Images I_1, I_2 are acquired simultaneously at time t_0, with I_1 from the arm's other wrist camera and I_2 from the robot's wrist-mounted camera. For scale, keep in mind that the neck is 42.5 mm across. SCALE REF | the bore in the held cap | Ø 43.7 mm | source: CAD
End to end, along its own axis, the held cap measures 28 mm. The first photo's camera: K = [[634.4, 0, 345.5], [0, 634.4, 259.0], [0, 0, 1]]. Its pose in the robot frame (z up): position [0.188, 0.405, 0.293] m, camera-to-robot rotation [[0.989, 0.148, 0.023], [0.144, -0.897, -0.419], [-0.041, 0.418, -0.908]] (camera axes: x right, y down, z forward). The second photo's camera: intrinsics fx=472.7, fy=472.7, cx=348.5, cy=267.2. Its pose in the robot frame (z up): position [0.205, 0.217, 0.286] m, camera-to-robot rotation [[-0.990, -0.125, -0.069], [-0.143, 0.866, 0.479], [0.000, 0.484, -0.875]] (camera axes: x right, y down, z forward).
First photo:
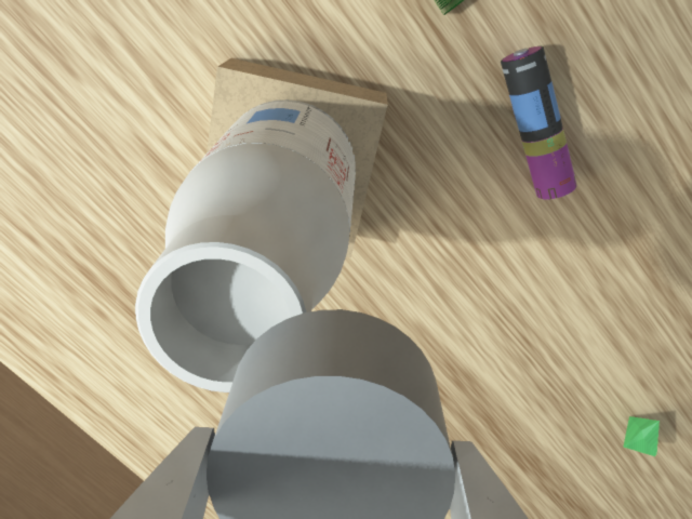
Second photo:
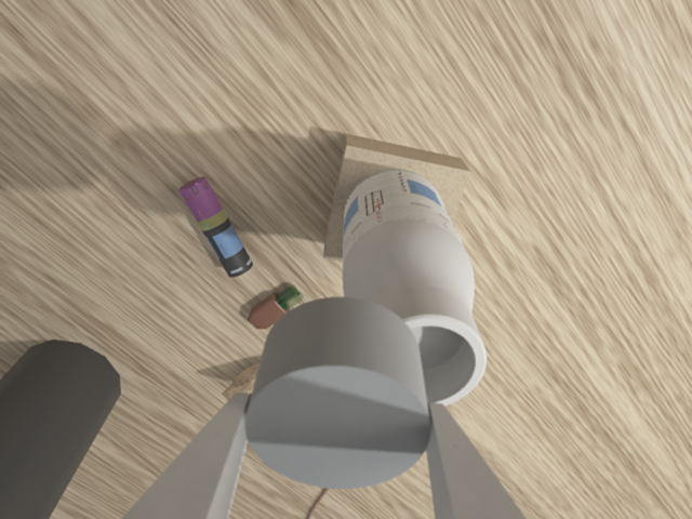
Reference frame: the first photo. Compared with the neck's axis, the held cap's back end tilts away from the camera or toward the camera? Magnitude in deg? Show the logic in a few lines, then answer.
If it were straight, the held cap would be seen about 37° from end-on
It's seen about 34° from end-on
Its back end leans 37 - 34 = 3° toward the camera, so its leading end points away from the camera
Answer: toward, 3°
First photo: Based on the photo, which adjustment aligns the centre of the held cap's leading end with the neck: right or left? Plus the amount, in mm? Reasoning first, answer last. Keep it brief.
Leading end at [335, 401], neck at [220, 323]
Gap along the axis ≈ 12.0 mm
Pushed straight on, it lands at [337, 371]
Its miss has a component of 125.0 px right
Scale that way ≈ 4.04 px/mm
Offset = 125.0 / 4.04 = 30.9 mm
Answer: left, 30.9 mm
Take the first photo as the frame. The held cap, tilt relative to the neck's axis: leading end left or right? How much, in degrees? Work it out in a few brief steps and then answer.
Leading end at [335, 401]
20 mm back along its center line: [332, 457]
If it were straight, that would be at [329, 461]
The difference has a component of 1.0 px right
At about 4.84 px/mm, that's 1.0 / 4.84 = 0.2 mm
Its back end leans asin(0.2 / 20) = 1° that way, so its leading end points left
Answer: left, 1°
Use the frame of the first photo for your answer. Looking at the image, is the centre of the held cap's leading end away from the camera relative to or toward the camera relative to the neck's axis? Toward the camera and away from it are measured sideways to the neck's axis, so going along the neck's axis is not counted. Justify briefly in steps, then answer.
The first photo: leading end at [335, 401], neck at [220, 323]
The second photo: leading end at [341, 359], neck at [425, 366]
Let g be the gap along the axis, d the offset away from the first photo's camera, and s the offset to the right in the first photo
s ≈ 30.9 mm
In the first photo it looks 6.8 mm out along the axis: 0.55 g + 0.82 d - 0.15 s = 6.8
In the second photo it looks -6.7 mm out along the axis: 0.66 g - 0.66 d - 0.35 s = -6.7
Solving: g = 12.1 mm, d = 5.8 mm
Answer: away
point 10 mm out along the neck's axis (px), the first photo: [211, 345]
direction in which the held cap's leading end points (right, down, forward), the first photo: [0.02, -0.36, 0.93]
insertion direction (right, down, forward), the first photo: [0.04, -0.42, 0.91]
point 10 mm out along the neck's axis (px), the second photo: [429, 387]
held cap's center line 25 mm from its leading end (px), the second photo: [338, 425]
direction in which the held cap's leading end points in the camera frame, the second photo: [0.03, -0.53, 0.85]
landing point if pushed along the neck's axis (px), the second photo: [342, 335]
